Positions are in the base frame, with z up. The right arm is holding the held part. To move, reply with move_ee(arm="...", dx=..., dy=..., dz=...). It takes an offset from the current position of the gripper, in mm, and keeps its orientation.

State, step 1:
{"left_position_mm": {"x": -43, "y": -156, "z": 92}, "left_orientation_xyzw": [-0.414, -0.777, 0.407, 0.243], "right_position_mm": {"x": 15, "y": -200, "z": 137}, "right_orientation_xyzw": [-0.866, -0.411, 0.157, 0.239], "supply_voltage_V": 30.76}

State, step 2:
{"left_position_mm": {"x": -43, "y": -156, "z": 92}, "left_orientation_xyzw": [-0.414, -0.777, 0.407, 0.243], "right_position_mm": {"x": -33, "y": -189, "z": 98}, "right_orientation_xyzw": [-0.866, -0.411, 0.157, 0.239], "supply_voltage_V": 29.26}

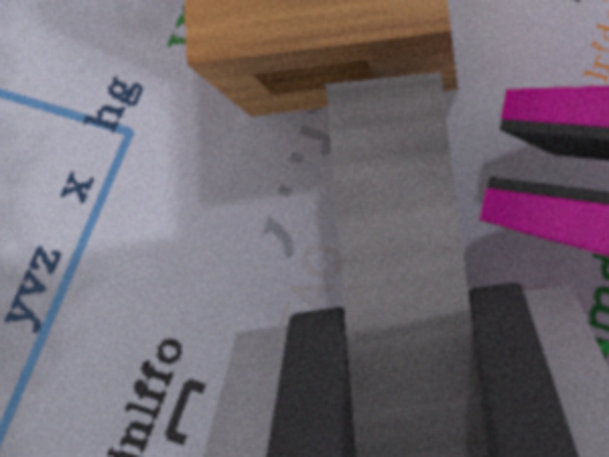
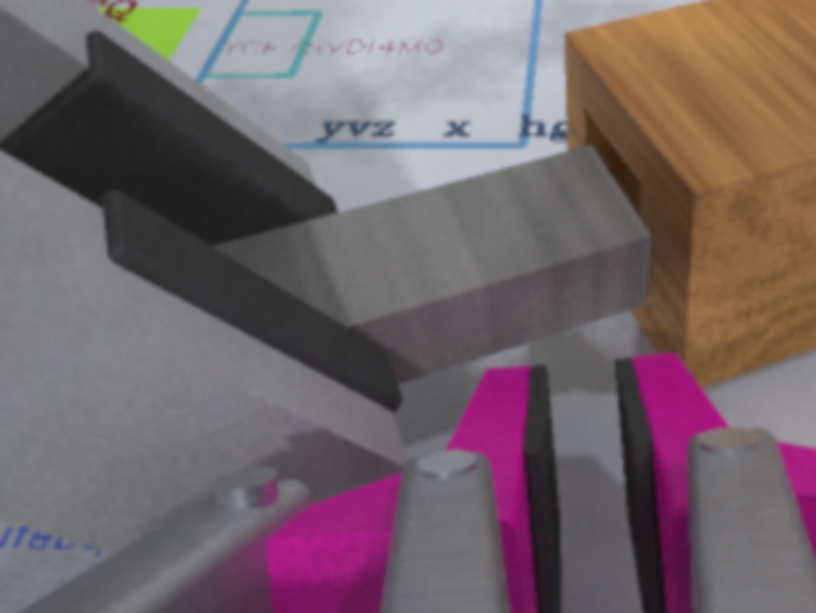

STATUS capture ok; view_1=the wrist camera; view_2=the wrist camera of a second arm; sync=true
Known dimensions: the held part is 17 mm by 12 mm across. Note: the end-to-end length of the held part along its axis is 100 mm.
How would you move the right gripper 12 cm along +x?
move_ee(arm="right", dx=120, dy=0, dz=0)
